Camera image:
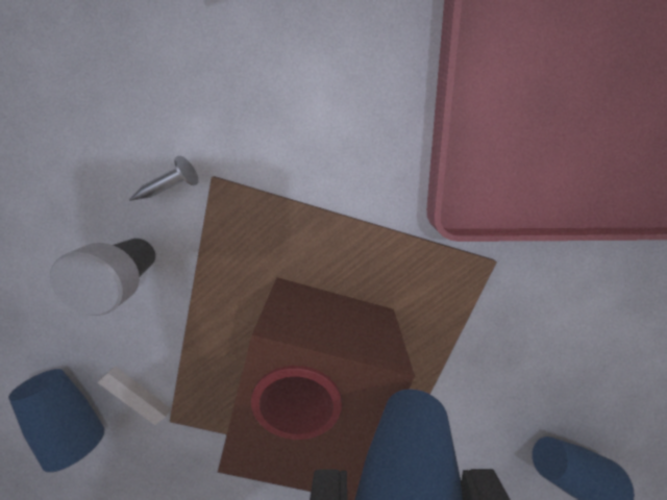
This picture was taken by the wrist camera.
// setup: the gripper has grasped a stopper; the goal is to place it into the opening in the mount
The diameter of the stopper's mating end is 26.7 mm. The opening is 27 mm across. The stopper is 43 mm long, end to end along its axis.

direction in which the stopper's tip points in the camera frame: [0.28, -0.29, 0.91]

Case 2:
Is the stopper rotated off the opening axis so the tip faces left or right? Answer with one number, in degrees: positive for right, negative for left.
16.4
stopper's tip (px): (416, 414)
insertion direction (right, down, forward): [0.00, -0.33, 0.94]

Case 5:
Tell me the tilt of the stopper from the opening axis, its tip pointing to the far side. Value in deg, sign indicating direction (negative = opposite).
2.4

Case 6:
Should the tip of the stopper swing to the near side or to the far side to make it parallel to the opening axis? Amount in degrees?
2.4° to the near side
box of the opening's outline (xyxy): [259, 376, 333, 434]
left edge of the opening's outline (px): (259, 408)
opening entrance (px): (296, 406)
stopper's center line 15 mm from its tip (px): (413, 452)
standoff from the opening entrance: 4.3 mm

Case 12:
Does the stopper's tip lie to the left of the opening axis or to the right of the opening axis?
right
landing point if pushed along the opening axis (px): (413, 404)
